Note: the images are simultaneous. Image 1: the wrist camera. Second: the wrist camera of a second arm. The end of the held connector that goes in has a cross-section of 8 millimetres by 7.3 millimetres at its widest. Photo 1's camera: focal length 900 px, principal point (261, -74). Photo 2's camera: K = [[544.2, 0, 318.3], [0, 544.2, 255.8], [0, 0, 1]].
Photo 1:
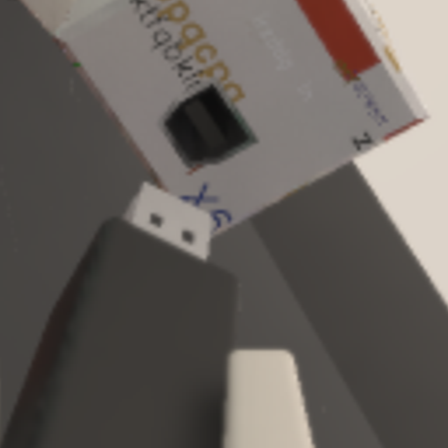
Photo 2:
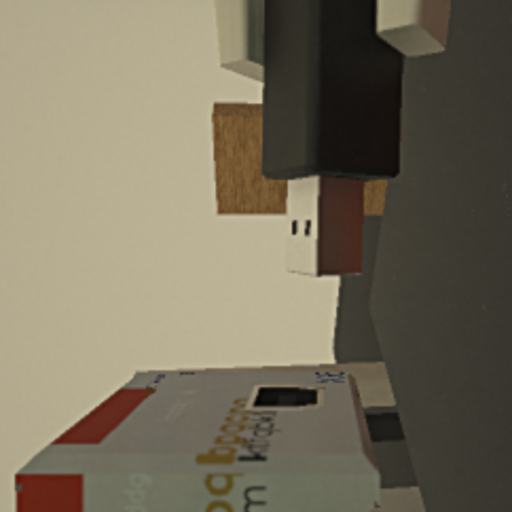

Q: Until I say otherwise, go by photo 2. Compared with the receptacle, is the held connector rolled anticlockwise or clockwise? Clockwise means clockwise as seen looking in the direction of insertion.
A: anticlockwise

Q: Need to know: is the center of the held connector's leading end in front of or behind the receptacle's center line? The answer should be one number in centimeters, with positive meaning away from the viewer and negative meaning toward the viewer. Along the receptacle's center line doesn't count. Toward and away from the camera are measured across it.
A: 0.12

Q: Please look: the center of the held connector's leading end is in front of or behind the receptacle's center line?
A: behind

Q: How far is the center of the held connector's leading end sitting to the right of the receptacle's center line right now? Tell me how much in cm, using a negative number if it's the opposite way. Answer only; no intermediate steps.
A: 0.49

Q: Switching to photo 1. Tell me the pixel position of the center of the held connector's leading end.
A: (162, 224)

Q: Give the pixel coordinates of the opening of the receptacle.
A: (204, 127)

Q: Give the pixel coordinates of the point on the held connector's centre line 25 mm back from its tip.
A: (120, 405)

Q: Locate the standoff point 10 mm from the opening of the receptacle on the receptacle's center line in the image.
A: (198, 167)

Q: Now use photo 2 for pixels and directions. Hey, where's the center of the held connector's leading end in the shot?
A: (325, 273)

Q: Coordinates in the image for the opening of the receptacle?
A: (286, 397)

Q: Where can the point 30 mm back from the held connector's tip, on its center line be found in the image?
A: (331, 32)

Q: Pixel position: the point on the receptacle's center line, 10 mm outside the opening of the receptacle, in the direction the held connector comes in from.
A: (286, 317)

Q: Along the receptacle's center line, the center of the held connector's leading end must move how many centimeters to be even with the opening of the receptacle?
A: 1.54 cm

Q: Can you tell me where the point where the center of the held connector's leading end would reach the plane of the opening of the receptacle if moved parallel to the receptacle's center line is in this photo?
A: (325, 394)

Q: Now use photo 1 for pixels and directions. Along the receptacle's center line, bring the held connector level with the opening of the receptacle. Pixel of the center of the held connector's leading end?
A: (176, 155)

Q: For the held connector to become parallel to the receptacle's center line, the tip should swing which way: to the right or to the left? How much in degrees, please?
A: left, 1.1 degrees
